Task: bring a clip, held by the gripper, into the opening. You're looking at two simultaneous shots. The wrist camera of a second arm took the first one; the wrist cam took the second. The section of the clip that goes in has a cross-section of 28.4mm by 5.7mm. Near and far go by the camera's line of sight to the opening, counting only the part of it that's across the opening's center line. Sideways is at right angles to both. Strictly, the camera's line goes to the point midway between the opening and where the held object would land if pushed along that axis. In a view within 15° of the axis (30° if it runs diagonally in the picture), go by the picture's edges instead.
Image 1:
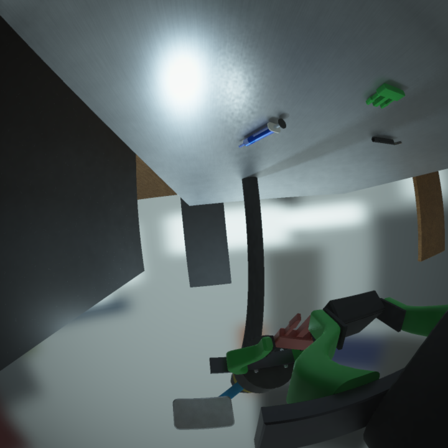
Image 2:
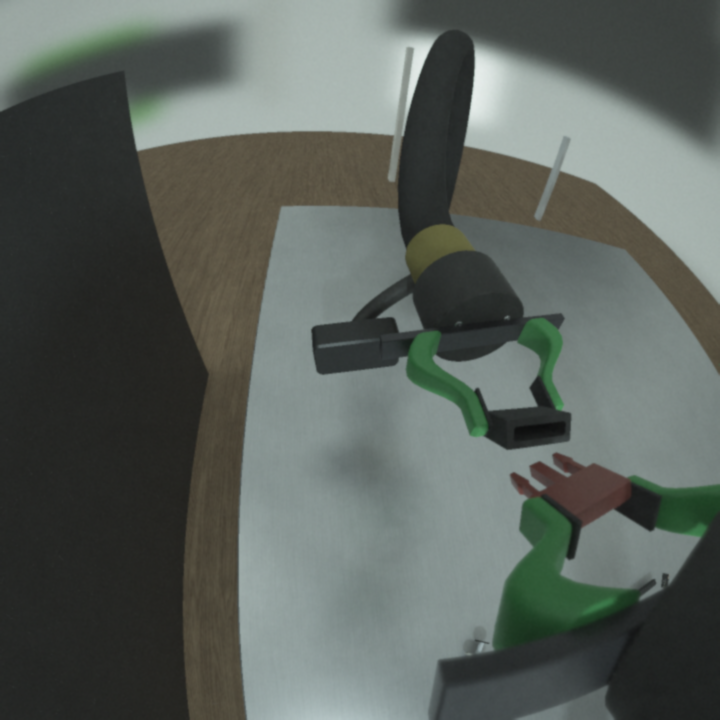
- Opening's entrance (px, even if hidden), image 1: (335, 329)
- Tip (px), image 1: (313, 318)
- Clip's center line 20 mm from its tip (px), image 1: (302, 330)
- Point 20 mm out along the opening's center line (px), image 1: (321, 341)
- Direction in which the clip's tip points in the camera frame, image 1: [0.11, -0.80, -0.60]
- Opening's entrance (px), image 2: (540, 431)
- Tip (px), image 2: (534, 468)
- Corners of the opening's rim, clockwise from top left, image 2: (514, 426), (566, 420), (565, 435), (513, 442)
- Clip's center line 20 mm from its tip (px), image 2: (556, 482)
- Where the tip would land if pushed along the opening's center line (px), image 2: (526, 463)
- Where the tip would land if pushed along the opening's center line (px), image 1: (318, 312)

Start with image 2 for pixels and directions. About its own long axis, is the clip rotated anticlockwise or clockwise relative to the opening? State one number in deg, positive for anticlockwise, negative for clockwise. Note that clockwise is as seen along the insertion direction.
17

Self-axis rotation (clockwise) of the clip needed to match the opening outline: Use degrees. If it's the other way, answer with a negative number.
17

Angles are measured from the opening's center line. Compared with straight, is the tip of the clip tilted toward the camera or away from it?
The tip is tilted 2° away from the camera.

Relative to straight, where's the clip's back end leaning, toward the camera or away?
It's leaning toward the camera.

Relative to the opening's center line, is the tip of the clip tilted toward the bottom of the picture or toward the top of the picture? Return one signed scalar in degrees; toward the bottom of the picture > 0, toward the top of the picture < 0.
-1

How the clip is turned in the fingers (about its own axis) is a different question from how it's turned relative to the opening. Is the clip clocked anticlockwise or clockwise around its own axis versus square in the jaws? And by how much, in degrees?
17° anticlockwise
